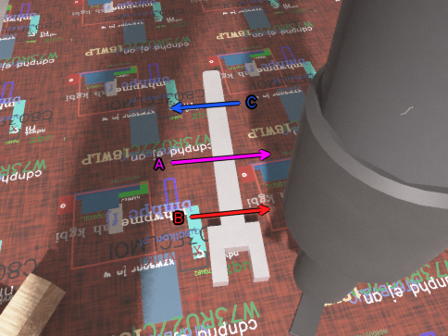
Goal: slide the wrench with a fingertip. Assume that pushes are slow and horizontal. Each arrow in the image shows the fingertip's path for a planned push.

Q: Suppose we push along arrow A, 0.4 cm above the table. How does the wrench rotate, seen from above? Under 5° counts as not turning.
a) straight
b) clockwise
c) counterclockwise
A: b
